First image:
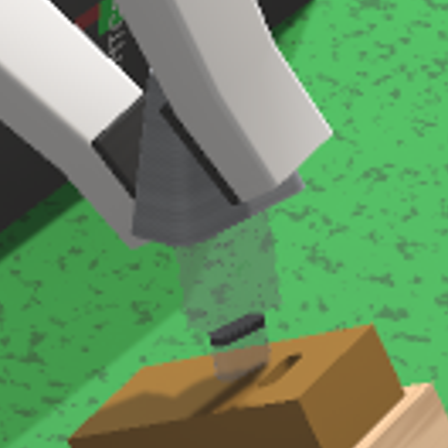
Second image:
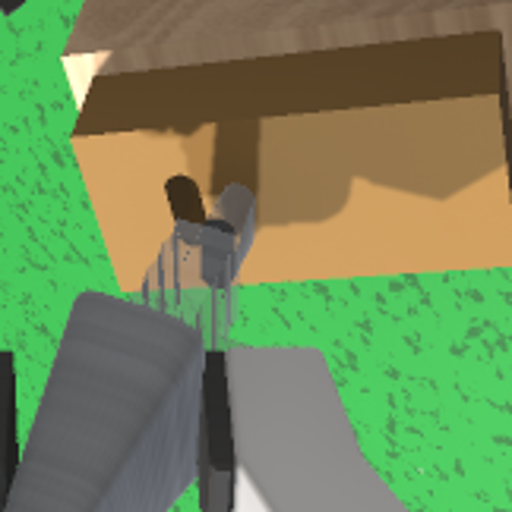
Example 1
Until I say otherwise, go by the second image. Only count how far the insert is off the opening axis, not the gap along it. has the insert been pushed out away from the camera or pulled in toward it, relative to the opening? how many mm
pulled in toward the camera, 2.4 mm
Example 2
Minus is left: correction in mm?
-5.6 mm
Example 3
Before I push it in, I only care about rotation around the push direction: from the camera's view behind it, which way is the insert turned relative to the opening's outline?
Clockwise
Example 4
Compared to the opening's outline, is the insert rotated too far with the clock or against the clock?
with
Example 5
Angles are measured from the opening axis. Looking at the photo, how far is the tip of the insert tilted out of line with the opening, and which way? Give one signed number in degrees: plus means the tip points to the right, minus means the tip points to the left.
13°
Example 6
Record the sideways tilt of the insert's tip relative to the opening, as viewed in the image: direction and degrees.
Right, 13°
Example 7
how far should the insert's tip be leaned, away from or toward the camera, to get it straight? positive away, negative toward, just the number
+11°
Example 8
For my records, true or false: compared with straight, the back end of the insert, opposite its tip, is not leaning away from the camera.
False
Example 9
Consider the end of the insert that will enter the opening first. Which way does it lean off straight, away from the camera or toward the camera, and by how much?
Toward the camera, 11°
